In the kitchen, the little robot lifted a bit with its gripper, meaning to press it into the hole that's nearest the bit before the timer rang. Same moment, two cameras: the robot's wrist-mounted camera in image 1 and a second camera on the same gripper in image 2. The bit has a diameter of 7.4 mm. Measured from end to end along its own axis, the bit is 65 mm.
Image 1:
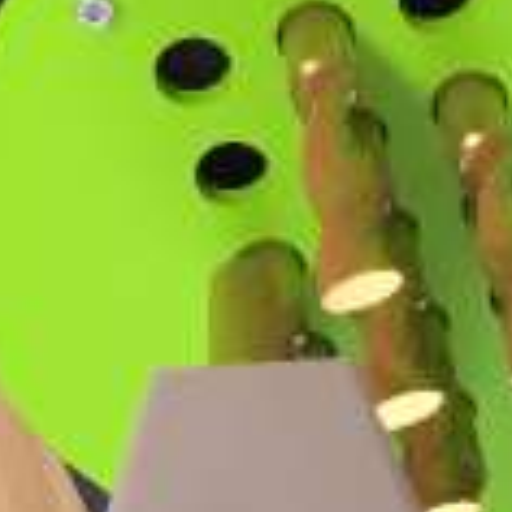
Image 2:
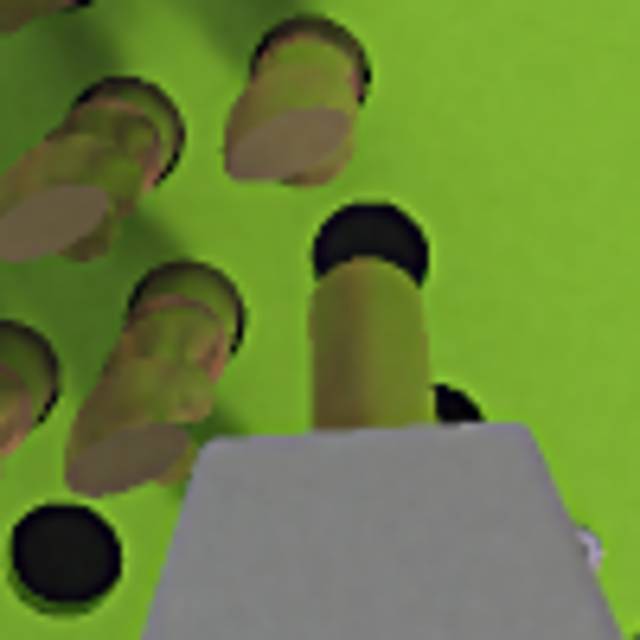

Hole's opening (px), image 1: (232, 174)
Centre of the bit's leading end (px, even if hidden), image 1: (243, 287)
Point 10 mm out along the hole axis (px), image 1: (236, 221)
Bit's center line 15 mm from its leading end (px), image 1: (246, 345)
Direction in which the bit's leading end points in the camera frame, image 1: [-0.05, -0.31, 0.95]
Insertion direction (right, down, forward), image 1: [-0.08, -0.51, 0.86]
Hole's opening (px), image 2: (370, 259)
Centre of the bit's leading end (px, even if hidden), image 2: (366, 309)
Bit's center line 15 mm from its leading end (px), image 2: (372, 402)
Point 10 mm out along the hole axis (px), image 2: (369, 279)
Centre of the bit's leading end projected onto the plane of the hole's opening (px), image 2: (368, 259)
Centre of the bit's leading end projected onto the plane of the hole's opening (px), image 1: (233, 174)

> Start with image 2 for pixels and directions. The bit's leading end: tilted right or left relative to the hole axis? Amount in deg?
Left, 2 deg

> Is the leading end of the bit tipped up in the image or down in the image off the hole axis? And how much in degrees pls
Up, 13 deg

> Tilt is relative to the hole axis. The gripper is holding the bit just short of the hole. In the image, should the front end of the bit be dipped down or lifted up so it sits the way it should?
down

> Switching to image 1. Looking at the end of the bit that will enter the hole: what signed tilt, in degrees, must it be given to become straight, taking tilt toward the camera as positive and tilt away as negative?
13°
